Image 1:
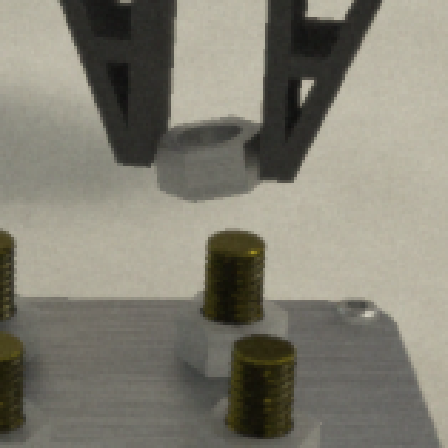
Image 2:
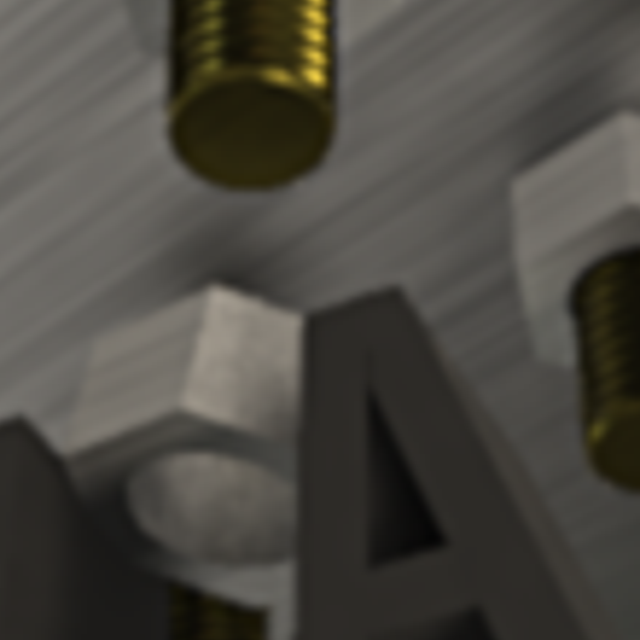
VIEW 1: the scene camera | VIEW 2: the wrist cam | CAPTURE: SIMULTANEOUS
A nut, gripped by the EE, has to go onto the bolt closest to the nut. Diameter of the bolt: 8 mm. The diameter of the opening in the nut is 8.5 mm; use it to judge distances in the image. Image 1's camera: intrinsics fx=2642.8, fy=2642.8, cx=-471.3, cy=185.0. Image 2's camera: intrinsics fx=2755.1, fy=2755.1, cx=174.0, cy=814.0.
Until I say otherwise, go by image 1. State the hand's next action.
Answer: Swing the nut's back end 11 degrees right and 4 degrees toward the camera, pivoting on its leading end. Shift the nut 3 mm right and 4 mm away from the camera. Then slide it straight on.
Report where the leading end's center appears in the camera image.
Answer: [216, 183]
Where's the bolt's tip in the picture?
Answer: [236, 241]
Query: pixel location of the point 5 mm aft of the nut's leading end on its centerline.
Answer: [210, 147]
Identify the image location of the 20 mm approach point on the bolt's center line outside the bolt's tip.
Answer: [244, 102]
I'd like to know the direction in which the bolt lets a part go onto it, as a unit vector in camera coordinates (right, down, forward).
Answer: [0.05, 0.92, 0.40]
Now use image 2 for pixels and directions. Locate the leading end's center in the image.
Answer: [252, 389]
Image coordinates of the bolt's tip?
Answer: [250, 135]
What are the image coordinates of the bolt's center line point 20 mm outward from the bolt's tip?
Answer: [247, 486]
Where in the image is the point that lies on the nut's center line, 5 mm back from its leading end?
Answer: [229, 479]
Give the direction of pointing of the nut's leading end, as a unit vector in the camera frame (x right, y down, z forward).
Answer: [0.22, -0.86, 0.45]
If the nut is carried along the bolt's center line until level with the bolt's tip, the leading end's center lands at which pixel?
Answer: [254, 219]
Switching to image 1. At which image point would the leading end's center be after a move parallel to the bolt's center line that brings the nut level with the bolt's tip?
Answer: [212, 253]
